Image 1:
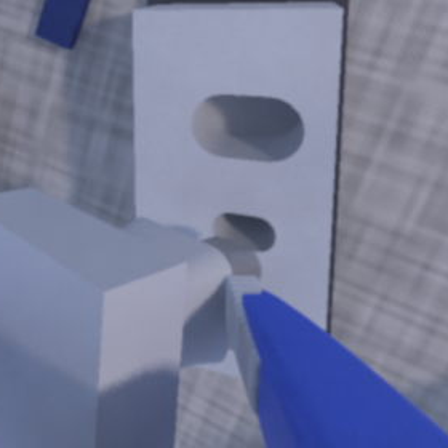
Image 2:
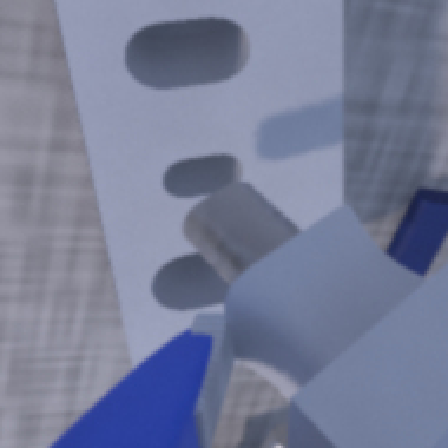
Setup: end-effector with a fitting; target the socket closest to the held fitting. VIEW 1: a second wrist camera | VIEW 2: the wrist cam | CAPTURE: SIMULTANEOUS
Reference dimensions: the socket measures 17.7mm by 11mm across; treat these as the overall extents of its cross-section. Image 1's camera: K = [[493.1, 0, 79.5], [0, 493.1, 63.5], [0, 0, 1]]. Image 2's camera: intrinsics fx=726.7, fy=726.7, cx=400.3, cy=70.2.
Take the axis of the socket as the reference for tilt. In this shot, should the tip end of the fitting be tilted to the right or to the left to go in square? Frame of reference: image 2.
It should be tilted to the right.
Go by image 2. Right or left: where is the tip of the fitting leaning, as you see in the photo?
left
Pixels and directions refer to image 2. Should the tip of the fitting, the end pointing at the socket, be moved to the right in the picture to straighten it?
Yes
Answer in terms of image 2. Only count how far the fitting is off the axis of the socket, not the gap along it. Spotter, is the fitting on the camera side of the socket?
Yes
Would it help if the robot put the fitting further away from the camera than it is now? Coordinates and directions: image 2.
Yes
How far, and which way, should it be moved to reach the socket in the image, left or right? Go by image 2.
1.4 mm left
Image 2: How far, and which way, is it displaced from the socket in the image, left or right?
1.4 mm right
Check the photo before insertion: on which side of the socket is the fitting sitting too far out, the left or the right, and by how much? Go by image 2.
The right, 1.4 mm
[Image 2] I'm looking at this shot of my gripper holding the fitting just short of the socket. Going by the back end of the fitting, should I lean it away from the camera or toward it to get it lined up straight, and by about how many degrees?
Toward the camera, 11.0°
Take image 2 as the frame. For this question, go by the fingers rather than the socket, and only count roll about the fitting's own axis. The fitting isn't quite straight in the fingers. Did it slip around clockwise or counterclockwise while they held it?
It slipped around clockwise, 8.4 degrees.
